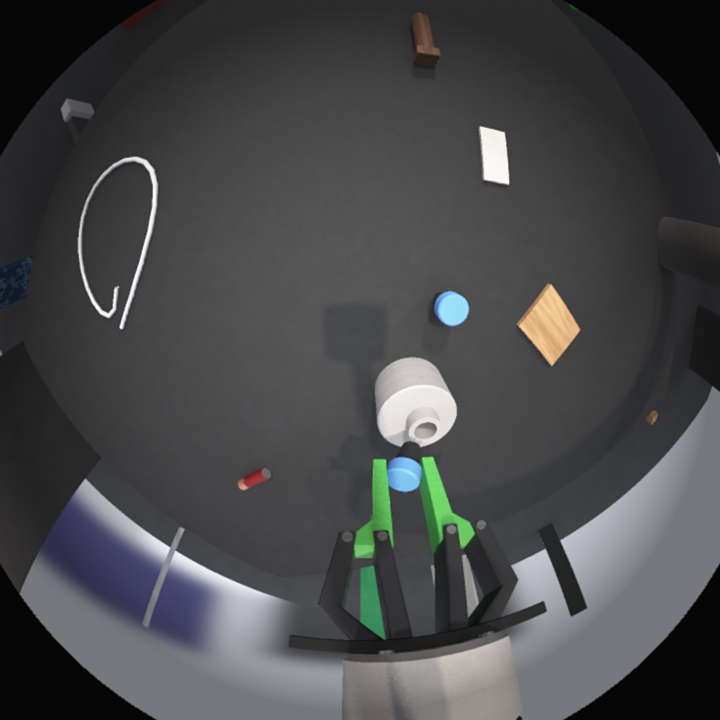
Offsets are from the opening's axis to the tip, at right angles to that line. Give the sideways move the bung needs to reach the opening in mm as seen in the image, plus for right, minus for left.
+12 mm

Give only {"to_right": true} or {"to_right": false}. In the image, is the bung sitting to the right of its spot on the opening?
{"to_right": false}

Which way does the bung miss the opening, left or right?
left

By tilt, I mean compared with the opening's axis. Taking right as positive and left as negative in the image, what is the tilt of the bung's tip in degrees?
19°

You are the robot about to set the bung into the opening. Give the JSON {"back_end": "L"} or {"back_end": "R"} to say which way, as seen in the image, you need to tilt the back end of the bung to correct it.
{"back_end": "R"}

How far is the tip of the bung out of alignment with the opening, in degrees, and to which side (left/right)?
19 degrees, right

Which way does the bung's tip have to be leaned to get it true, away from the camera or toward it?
Toward

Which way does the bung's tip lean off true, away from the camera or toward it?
Away

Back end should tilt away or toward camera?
away

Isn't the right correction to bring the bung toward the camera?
Yes

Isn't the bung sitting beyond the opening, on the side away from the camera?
Yes

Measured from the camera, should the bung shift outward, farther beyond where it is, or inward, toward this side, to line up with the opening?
Inward
